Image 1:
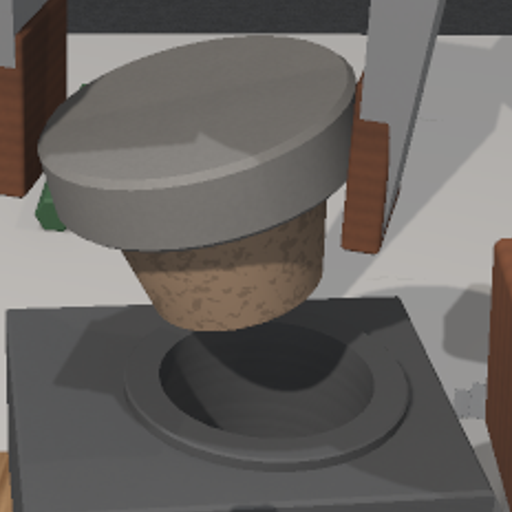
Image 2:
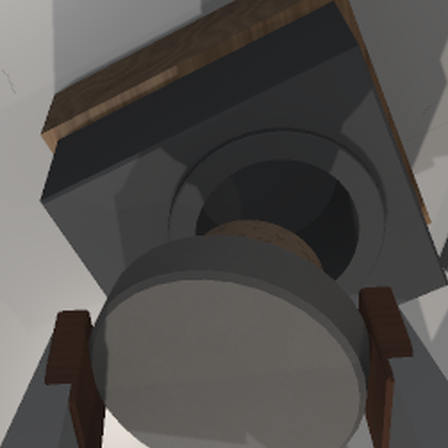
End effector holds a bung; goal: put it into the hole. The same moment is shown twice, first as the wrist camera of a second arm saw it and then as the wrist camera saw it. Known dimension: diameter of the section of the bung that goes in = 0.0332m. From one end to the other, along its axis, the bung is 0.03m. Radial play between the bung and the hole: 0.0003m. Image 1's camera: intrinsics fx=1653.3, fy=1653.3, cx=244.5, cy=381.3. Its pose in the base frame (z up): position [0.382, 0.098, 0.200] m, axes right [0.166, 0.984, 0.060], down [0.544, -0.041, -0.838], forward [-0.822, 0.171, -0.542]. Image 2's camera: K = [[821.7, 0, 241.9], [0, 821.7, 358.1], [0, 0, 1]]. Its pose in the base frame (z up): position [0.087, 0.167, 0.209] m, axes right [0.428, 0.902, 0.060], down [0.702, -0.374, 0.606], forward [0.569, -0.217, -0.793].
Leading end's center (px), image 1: x=238, y=283
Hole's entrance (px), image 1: x=266, y=376
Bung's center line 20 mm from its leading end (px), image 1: x=209, y=167
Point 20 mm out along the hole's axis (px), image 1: x=275, y=264
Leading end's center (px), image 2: x=256, y=279
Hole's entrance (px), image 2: x=277, y=237
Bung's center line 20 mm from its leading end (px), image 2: x=235, y=348
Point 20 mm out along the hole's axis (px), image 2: x=287, y=289
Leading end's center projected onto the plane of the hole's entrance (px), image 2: x=250, y=238
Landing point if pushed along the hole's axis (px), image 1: x=232, y=370
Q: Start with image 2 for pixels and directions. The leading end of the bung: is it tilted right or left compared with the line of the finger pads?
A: Right
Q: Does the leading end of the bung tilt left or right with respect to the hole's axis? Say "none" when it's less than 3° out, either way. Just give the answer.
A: Right
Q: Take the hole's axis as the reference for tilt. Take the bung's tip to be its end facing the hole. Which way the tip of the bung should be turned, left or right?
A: It should be turned to the left.
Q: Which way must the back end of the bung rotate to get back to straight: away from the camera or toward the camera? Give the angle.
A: Toward the camera, 3°
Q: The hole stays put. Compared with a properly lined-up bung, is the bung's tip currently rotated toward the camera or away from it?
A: The tip is rotated 3° toward the camera.
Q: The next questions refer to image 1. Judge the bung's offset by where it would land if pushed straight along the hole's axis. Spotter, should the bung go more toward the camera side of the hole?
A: Yes
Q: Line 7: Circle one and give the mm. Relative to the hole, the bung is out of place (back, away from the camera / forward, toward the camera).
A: Back, away from the camera, 1.1 mm
